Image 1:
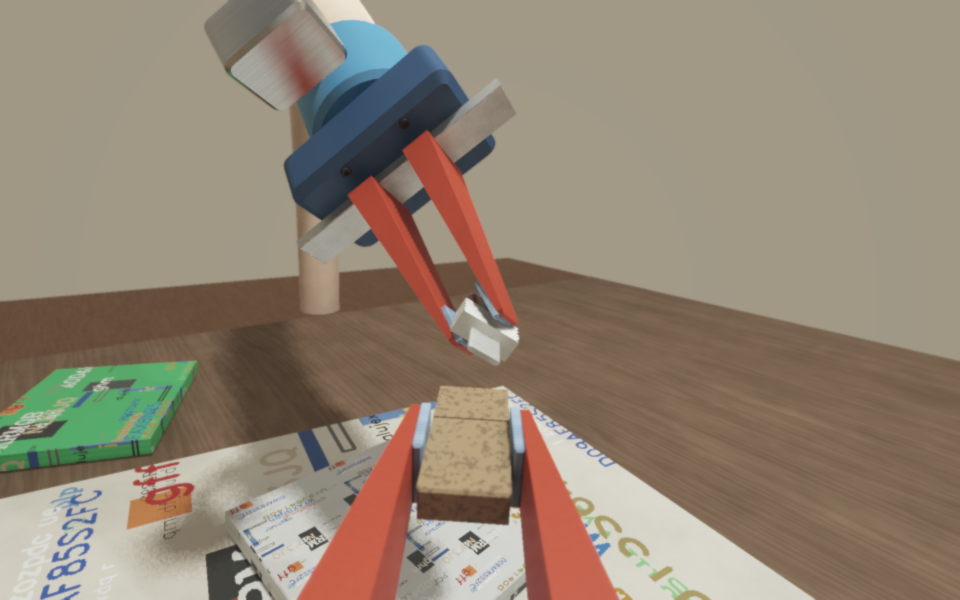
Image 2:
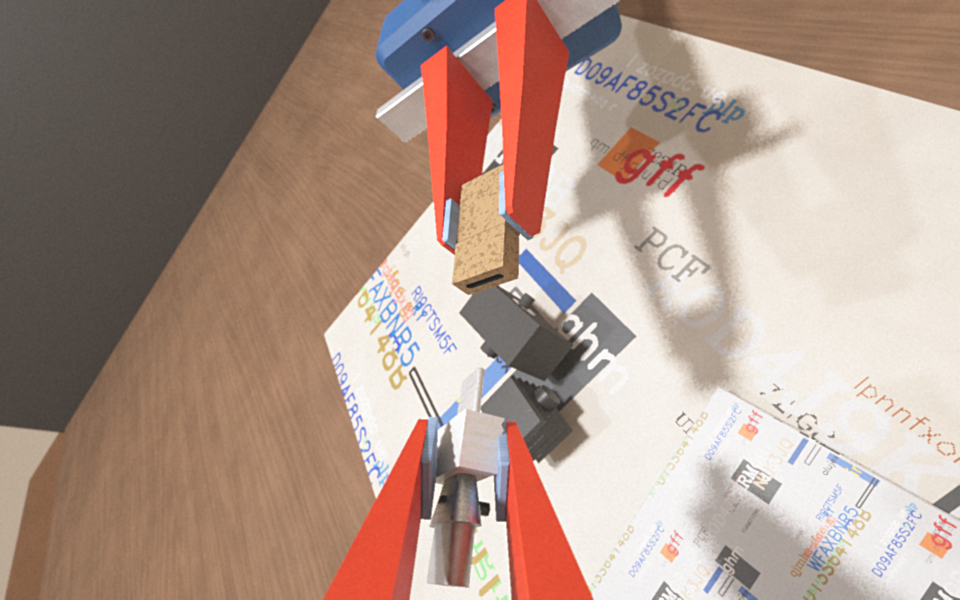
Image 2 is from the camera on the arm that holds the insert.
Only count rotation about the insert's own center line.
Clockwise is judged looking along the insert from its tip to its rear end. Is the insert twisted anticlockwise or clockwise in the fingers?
anticlockwise
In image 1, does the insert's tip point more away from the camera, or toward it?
toward
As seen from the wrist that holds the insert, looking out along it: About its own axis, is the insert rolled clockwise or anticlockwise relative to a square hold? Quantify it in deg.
21 degrees clockwise
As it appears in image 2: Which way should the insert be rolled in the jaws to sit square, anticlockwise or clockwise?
anticlockwise
